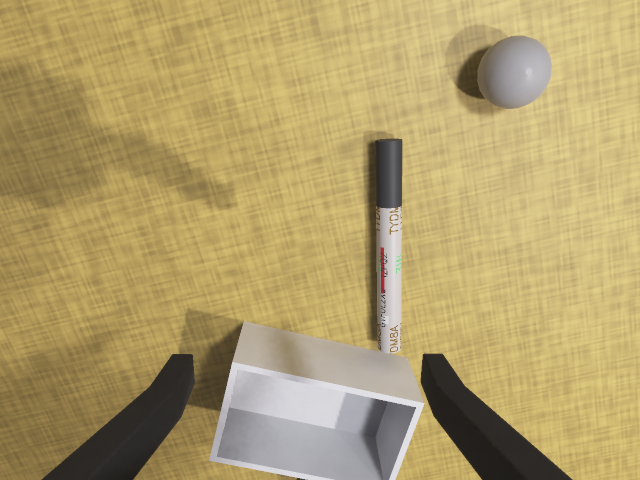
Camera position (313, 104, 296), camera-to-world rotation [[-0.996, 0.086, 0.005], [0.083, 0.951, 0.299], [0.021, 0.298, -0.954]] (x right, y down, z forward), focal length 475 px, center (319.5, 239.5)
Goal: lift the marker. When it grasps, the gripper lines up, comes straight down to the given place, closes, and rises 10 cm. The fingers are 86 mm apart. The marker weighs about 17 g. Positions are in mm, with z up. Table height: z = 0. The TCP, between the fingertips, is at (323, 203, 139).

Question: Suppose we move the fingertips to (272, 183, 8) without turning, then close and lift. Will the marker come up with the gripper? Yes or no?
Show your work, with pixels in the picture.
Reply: Open fingertips: (317, 216) and (453, 217)
Their height above the table: 8 mm
Way in: clear.
The fingers overlap it by 8 mm from their tips.
Width at the pads: 16 mm
Once gripped, the pads press on it head-on.
Weight: about 17 g
Center of mass: (389, 250), 22 mm horizontally from the middle of where it's gripped
The pads can hold that.
Answer: Yes

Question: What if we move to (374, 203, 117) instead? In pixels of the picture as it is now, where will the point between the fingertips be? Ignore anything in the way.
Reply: (188, 349)

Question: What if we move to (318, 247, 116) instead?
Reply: (326, 423)

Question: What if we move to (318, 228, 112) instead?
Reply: (322, 382)

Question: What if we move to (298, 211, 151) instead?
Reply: (377, 400)

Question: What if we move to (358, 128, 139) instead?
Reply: (182, 179)

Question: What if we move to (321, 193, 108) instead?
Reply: (310, 307)

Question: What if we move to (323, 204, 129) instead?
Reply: (308, 355)

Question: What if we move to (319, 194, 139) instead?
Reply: (315, 347)
